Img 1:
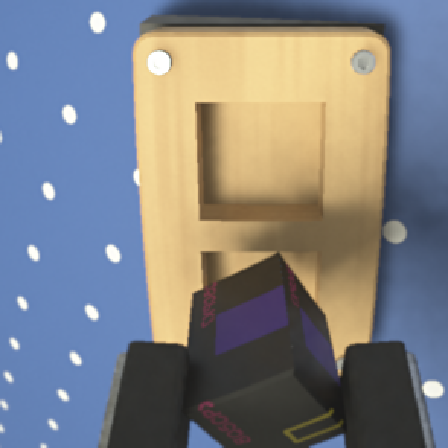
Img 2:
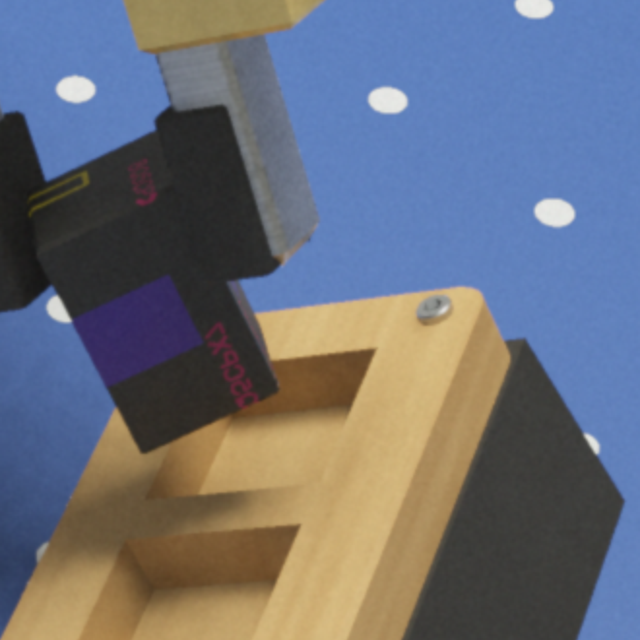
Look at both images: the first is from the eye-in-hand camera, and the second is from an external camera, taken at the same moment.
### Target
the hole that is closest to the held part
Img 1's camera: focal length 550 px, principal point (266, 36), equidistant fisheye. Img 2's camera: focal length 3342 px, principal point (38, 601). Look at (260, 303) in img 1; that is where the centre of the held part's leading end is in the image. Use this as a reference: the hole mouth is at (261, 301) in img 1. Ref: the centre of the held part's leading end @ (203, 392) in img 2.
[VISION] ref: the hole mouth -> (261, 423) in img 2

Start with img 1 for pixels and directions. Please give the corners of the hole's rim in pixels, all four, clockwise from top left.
(200, 251), (321, 251), (316, 344), (205, 344)
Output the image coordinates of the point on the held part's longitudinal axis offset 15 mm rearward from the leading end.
(264, 358)
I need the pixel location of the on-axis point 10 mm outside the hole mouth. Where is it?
(260, 328)
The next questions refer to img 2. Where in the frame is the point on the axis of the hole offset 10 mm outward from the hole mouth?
(229, 363)
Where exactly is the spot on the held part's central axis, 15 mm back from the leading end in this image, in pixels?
(151, 291)
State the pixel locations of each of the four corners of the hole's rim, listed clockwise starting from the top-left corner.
(207, 368), (377, 347), (319, 483), (144, 500)
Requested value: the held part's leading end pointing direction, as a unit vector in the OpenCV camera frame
[0.43, 0.77, 0.47]
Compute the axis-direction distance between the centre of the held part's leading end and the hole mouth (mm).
12.0
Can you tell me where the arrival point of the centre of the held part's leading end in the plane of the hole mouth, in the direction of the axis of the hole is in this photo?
(242, 465)
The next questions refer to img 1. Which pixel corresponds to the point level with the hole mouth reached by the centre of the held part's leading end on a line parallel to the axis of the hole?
(260, 271)
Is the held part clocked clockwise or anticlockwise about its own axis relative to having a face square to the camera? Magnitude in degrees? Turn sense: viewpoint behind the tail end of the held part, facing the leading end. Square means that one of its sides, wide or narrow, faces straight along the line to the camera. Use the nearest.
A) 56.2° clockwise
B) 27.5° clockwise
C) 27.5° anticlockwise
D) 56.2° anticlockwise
C
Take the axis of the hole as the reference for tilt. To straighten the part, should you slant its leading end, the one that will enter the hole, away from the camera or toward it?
away
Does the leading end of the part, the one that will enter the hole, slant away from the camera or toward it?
toward
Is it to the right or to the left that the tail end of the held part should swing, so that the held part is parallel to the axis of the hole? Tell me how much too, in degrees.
3.1° left
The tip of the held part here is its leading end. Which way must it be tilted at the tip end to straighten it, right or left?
right
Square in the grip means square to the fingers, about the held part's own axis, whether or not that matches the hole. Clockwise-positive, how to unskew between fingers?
+30.1°
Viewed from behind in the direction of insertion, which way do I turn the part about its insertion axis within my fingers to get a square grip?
Clockwise
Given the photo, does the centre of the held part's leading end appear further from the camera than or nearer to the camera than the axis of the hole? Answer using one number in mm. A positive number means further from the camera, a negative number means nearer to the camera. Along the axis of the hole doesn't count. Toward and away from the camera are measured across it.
-7.5
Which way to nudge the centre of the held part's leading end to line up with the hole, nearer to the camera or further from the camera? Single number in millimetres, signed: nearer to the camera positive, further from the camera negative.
-7.5
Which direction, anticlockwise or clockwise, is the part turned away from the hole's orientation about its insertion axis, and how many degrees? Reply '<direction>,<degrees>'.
anticlockwise,30.2
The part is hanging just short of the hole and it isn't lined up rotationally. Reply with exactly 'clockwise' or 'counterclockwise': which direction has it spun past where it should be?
counterclockwise
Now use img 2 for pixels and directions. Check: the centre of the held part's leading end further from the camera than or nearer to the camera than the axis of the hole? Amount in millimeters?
6.1 mm nearer
